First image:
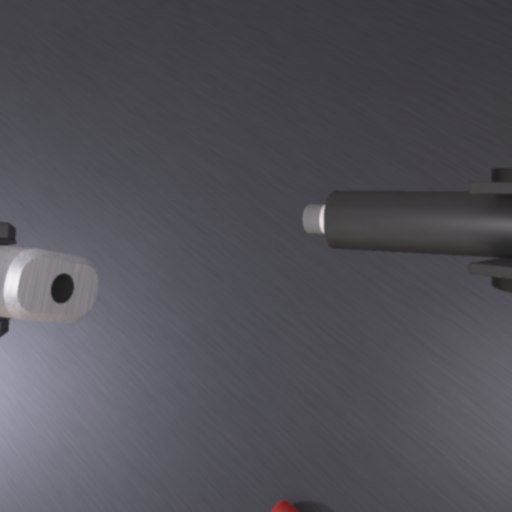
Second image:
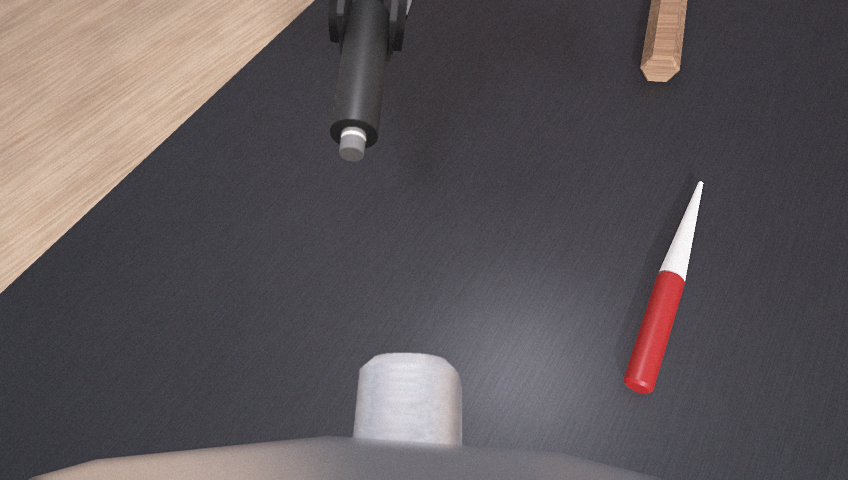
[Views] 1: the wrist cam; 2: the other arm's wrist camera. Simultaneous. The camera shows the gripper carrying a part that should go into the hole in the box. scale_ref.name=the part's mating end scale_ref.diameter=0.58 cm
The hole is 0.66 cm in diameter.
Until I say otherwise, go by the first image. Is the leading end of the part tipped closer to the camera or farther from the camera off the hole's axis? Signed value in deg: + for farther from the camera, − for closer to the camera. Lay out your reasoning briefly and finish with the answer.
If it were straight, the part would be seen about 65° from end-on
It's seen about 65° from end-on
Its tail end leans 65 - 65 = 0°
So: 0
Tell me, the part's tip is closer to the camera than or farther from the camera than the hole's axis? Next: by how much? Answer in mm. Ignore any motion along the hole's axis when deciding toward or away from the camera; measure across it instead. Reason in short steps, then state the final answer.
The first image: leading end at (308, 218), hole at (62, 288)
The second image: leading end at (351, 154), hole at (416, 372)
Let g be the gap along the axis, d the offset away from the first image's camera, and s the offset downward in the first image
s ≈ -17.8 mm
In the first image it looks 43.7 mm out along the axis: 0.69 g + 0.72 d + 0.06 s = 43.7
In the second image it looks 47.9 mm out along the axis: 0.98 g - 0.22 d + 0.01 s = 47.9
Solving: g = 51.9 mm, d = 12.5 mm
So: Farther, 12.5 mm
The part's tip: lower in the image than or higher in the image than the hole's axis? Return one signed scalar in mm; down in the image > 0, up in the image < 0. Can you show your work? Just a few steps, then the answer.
Leading end at (308, 218), hole at (62, 288)
Gap along the axis ≈ 52.0 mm
Pushed straight in, it lands at (110, 212)
Its miss has a component of 79.0 px up in the image
Scale that way ≈ 4.44 px/mm
Offset = 79.0 / 4.44 = 17.8 mm
So: -17.8
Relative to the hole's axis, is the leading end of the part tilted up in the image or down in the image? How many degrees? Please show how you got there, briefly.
Leading end at (308, 218)
30 mm back along its center line: (461, 223)
If it were straight, that would be at (461, 223)
The difference has a component of 0.0 px down in the image
At about 5.64 px/mm, that's 0.0 / 5.64 = 0.0 mm
Its tail end leans asin(0.0 / 30) = 0° that way
So: 0 degrees
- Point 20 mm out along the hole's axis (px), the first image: (134, 296)
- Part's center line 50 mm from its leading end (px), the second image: (370, 5)
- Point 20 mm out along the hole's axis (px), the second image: (421, 260)
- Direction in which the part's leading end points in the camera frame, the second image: [-0.04, 0.89, -0.45]
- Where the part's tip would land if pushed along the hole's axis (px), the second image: (321, 383)
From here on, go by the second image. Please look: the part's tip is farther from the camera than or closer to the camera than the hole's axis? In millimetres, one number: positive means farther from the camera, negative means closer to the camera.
14.5
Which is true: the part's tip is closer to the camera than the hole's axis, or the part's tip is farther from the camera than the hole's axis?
Farther
